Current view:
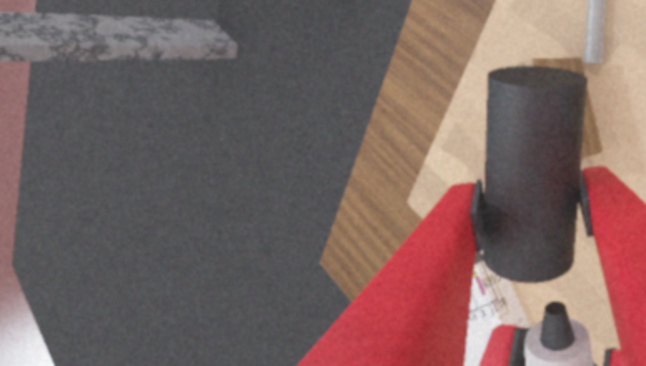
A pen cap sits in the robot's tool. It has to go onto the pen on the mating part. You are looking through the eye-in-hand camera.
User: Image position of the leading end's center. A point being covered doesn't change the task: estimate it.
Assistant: (528,256)
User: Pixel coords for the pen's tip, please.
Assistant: (555,307)
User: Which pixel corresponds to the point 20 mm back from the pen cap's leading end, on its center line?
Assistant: (532,170)
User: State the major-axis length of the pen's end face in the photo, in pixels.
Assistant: 22
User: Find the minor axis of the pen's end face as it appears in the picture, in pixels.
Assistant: 14
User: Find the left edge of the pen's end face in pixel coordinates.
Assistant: (544,308)
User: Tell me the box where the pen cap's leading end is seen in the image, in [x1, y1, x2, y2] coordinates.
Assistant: [482, 233, 574, 284]
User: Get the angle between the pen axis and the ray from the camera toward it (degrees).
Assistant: 53.3
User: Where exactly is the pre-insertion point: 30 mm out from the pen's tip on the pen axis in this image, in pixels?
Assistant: (545,179)
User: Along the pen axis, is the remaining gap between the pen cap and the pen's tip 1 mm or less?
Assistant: no
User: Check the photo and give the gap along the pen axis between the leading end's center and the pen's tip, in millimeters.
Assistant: 10.8
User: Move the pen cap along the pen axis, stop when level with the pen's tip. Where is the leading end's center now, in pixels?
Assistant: (532,300)
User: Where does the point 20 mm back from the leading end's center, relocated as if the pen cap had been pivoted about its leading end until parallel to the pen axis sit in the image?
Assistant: (521,171)
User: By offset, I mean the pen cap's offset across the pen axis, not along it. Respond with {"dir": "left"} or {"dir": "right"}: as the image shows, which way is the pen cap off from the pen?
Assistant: {"dir": "left"}
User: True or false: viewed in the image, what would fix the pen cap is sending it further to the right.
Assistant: True
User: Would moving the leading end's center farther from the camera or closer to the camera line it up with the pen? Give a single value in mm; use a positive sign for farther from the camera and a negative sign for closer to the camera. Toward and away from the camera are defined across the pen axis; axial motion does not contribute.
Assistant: -3.3
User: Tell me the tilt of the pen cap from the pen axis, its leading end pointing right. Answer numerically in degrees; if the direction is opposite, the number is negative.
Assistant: -7.0
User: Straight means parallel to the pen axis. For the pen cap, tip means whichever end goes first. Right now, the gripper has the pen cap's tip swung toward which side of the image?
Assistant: Left
